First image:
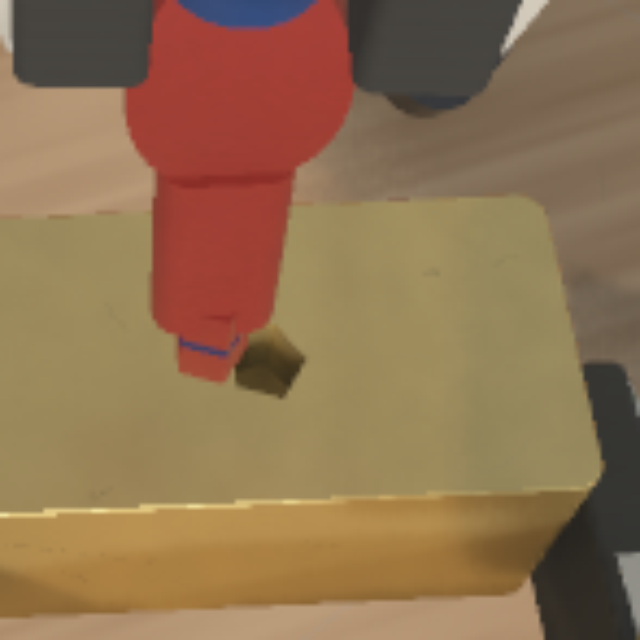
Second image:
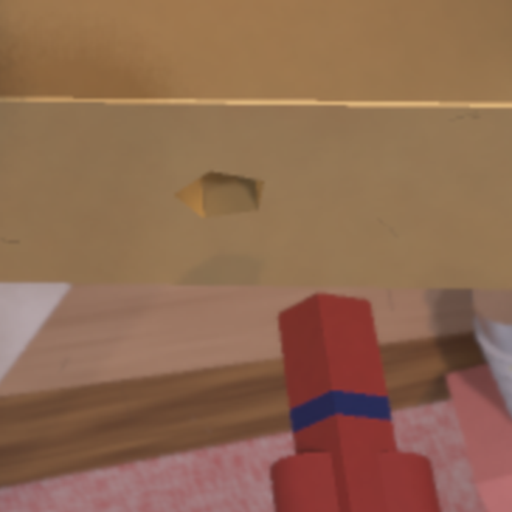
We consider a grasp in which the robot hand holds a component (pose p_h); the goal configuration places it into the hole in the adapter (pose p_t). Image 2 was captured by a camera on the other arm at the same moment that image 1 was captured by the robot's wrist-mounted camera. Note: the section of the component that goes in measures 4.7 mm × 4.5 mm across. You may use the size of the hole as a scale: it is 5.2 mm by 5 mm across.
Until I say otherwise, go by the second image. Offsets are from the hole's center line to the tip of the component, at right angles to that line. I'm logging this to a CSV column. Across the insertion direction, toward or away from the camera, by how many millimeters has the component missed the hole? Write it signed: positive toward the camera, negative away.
1.1

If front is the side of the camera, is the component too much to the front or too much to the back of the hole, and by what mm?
Too much to the front, 1.1 mm.
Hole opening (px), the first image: (266,361)
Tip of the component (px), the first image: (207,349)
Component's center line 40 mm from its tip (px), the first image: (237,39)
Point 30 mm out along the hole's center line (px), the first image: (314,163)
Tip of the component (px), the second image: (325,311)
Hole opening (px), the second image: (221,195)
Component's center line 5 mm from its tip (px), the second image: (341,413)
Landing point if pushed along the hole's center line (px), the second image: (308,179)
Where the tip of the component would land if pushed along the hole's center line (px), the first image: (200,390)

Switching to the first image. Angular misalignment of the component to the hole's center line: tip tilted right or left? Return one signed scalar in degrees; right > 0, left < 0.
2
